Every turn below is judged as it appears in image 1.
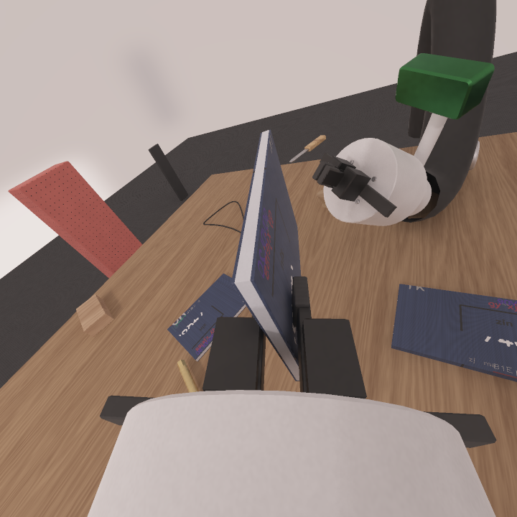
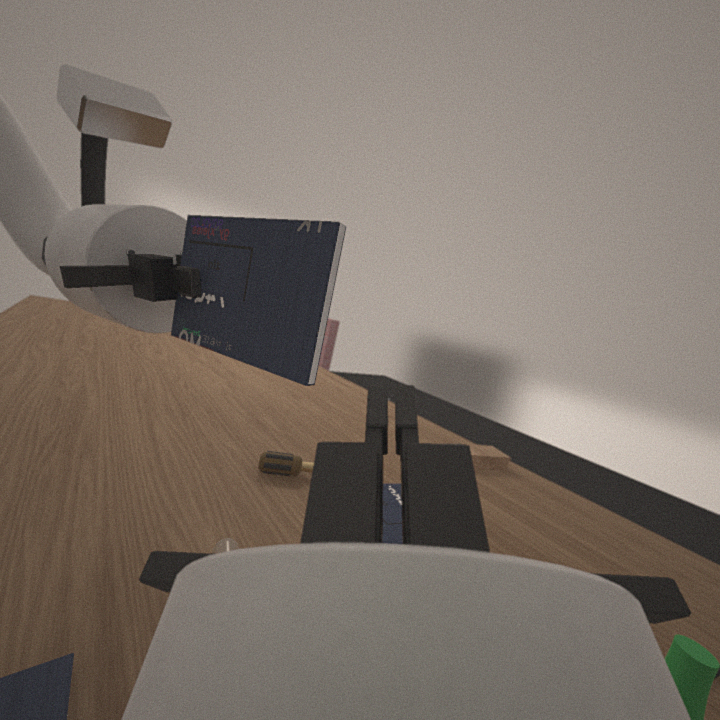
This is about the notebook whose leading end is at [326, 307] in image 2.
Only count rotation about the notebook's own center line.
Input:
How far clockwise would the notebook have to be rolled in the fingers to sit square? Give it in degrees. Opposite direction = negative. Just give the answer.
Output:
14.6
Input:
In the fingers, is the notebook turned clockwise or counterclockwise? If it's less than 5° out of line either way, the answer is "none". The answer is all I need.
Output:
Counterclockwise
